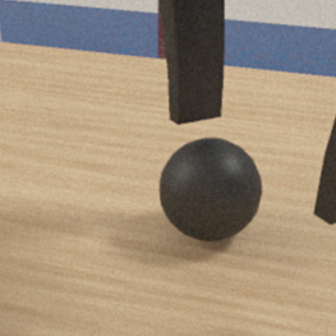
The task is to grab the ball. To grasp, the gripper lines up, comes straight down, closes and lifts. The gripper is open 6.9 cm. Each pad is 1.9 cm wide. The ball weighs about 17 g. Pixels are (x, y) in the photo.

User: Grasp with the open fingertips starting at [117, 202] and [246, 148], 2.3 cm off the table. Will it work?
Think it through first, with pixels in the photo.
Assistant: Way in: clear.
The fingers overlap it by 1.5 cm from their tips.
Width at the pads: 3.6 cm
Once gripped, the pads press on it about 15° from head-on.
Weight: about 17 g
Center of mass: [210, 189], 0.9 cm horizontally from the middle of where it's gripped
The pads can hold that.
Answer: Yes.
